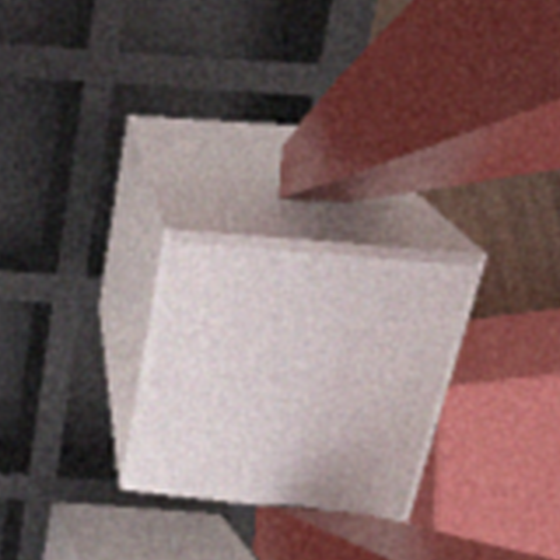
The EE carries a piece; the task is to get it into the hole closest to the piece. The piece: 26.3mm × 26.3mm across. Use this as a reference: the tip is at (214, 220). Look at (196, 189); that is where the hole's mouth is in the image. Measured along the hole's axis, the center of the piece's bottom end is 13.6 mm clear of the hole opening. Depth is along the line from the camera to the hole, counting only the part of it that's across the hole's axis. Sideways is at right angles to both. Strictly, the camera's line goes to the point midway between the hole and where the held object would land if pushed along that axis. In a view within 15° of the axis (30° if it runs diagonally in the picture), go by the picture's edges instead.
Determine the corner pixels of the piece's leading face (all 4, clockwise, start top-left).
(133, 121), (333, 134), (292, 316), (106, 299)
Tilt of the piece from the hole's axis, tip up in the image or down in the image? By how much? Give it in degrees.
Up, 10°
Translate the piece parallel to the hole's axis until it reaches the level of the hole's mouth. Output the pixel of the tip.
(185, 206)
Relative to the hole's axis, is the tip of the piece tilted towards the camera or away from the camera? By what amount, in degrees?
Away, 6°
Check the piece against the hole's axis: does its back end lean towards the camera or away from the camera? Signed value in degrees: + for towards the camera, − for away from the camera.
6
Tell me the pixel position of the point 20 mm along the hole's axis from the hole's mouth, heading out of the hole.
(242, 209)
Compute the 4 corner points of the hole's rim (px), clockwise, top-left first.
(113, 82), (313, 95), (274, 290), (85, 277)
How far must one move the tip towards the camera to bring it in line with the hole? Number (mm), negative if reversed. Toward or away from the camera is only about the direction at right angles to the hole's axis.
0
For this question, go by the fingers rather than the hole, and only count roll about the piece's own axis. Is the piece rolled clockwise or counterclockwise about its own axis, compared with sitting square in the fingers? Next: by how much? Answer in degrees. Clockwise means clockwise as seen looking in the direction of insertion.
Clockwise, 3°
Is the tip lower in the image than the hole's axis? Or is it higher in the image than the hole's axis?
Lower
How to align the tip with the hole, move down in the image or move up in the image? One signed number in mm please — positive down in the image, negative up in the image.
-3
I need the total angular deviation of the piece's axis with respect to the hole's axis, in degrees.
11°
